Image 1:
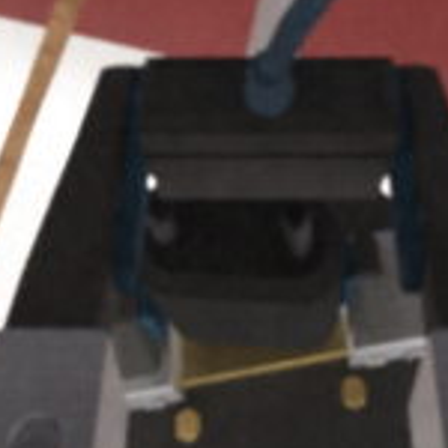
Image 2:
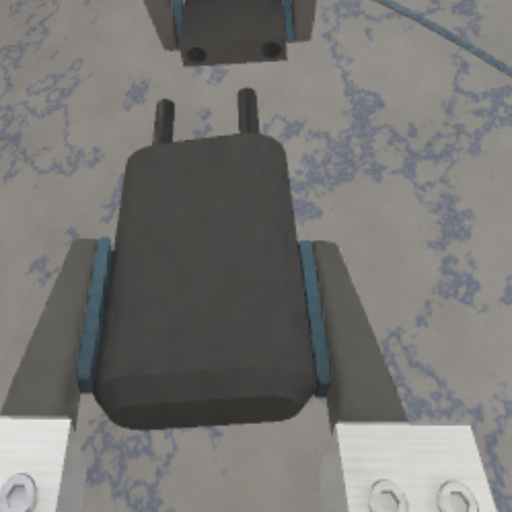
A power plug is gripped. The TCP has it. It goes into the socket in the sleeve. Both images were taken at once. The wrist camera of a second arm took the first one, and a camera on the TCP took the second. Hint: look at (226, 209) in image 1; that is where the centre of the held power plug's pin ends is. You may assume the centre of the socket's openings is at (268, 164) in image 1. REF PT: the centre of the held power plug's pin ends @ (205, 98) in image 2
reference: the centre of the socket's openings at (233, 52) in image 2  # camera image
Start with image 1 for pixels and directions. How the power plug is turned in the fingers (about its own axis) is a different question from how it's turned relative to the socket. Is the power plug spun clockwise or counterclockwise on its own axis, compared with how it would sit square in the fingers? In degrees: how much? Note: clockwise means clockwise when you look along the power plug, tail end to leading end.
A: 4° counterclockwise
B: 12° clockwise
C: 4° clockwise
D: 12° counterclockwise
D

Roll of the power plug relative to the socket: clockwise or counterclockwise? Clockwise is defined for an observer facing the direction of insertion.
counterclockwise

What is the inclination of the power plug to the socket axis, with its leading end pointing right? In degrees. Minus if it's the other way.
-3

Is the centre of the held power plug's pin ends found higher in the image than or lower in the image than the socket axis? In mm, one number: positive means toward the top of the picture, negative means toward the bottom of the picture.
-1

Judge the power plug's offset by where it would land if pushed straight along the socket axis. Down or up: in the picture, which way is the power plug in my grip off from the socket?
down

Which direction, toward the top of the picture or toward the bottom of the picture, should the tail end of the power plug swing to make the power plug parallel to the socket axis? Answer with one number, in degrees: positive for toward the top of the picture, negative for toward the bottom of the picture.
1

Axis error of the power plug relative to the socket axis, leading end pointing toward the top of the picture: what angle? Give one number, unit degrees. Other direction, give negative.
1

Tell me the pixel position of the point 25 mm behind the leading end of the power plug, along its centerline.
(239, 253)

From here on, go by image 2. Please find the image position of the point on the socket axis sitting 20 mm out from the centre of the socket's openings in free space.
(231, 112)

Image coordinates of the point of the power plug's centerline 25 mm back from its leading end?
(205, 190)

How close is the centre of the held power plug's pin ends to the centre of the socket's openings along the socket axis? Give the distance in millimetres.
17 mm

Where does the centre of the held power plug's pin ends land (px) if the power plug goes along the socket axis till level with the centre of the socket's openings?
(209, 50)

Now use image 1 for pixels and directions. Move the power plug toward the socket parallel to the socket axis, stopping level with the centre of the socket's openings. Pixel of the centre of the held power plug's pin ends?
(221, 175)

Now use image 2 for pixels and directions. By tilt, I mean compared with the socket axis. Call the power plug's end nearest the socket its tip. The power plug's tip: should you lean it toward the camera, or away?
toward

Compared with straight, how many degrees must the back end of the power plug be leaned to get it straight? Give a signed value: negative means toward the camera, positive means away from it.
+2°

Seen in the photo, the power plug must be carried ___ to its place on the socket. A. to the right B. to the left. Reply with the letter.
A
